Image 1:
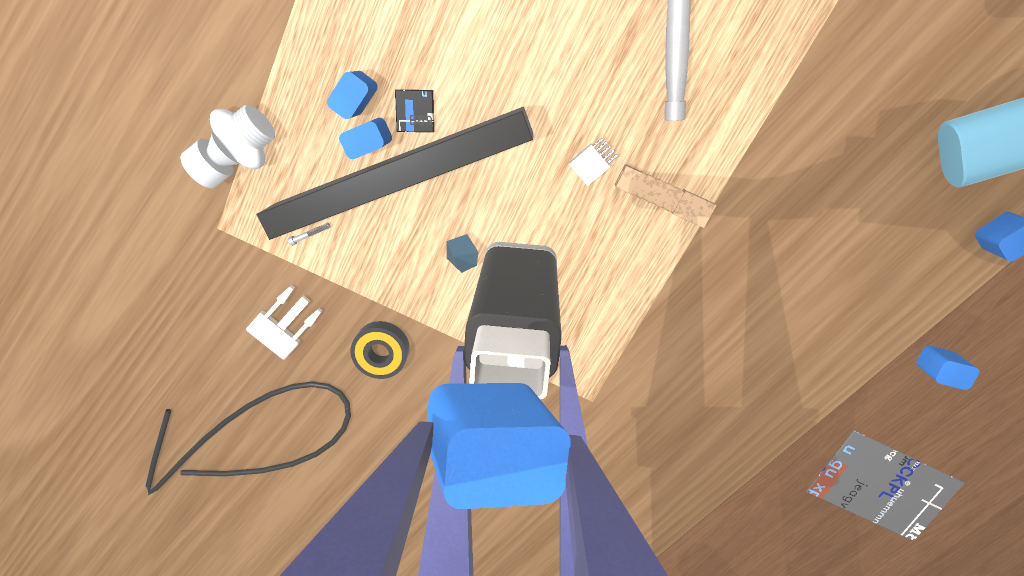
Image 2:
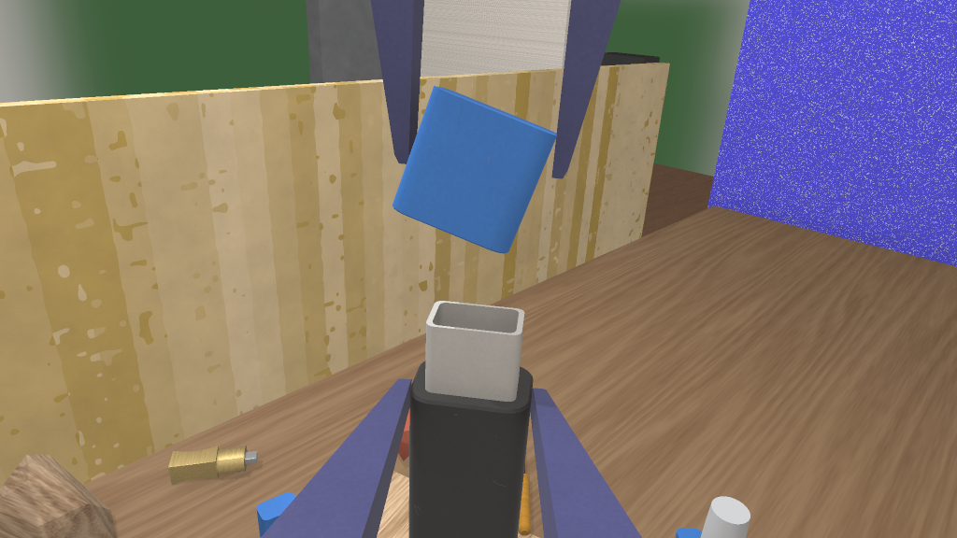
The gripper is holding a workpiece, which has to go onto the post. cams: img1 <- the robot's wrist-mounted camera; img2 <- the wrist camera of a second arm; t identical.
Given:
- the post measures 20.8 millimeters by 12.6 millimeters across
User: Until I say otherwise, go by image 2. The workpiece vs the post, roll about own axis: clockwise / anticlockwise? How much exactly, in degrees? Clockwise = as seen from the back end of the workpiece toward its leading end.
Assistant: 2° clockwise

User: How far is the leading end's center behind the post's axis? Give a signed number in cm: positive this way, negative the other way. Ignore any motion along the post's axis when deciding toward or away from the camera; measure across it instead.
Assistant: 0.02

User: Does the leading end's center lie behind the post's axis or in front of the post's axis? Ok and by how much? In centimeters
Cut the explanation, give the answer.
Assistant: 0.02 cm behind

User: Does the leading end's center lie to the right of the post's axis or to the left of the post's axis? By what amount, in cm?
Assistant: 0.57 cm left

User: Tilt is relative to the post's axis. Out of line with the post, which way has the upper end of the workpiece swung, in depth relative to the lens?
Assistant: Away from the lens

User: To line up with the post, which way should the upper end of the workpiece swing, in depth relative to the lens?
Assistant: Toward the lens

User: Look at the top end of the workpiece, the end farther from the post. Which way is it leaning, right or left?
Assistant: Right

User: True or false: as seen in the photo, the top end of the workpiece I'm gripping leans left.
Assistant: False
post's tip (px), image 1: (509, 375)
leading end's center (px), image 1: (480, 417)
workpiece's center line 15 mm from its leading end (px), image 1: (496, 445)
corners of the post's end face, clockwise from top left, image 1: (471, 350), (551, 357), (546, 399), (468, 392)
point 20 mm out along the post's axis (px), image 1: (505, 414)
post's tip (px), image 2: (476, 317)
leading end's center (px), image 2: (454, 225)
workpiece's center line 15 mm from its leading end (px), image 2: (480, 157)
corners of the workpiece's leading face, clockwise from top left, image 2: (386, 208), (407, 196), (513, 239), (506, 257)
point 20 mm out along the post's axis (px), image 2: (481, 232)
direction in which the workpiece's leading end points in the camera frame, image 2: [-0.36, 0.89, 0.28]
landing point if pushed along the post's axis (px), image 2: (450, 315)
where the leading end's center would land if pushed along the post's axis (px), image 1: (487, 375)
